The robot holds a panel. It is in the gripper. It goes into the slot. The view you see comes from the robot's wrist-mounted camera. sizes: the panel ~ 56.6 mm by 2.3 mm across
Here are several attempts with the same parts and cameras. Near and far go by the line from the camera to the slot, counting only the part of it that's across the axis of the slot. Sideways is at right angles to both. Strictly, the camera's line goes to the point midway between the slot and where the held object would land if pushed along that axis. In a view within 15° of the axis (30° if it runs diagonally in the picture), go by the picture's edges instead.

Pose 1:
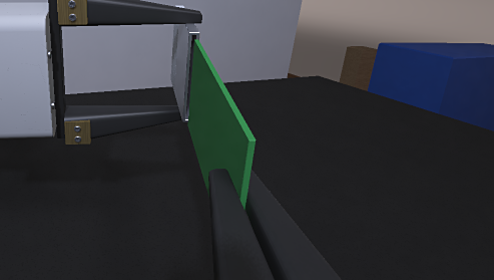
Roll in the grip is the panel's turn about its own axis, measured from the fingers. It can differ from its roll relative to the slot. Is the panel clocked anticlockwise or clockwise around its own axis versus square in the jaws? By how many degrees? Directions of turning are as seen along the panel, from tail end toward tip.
0°
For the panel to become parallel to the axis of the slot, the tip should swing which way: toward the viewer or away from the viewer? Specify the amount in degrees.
0°
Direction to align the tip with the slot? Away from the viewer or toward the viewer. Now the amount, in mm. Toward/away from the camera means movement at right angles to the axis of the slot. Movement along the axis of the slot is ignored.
0.0 mm
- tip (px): (192, 84)
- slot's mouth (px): (190, 79)

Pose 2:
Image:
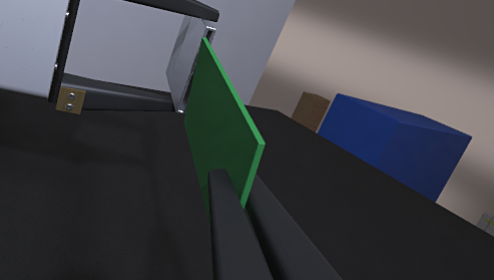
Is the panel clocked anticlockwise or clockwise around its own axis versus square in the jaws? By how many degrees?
7° clockwise
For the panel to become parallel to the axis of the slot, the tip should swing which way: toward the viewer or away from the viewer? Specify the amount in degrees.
1° away
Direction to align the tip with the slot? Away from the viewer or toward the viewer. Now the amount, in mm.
1.5 mm away
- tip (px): (194, 81)
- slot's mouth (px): (195, 72)

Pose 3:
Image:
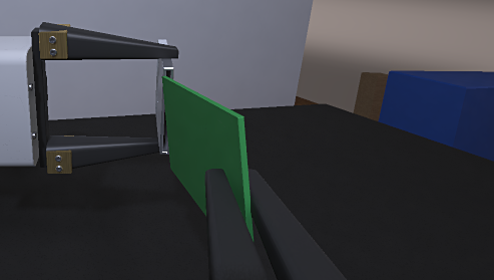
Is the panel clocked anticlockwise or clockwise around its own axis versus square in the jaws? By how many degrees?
6° anticlockwise
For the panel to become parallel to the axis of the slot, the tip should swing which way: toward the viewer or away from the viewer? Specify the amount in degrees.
12° toward
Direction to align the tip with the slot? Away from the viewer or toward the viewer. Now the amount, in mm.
0.0 mm
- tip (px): (168, 122)
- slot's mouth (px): (166, 113)

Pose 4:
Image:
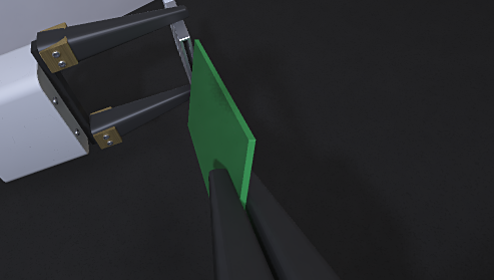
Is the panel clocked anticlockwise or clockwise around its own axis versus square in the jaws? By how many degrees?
0°
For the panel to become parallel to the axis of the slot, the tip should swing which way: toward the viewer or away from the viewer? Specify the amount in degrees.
20° toward
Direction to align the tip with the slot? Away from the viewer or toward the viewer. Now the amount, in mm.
2.0 mm away
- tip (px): (192, 84)
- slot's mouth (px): (194, 74)
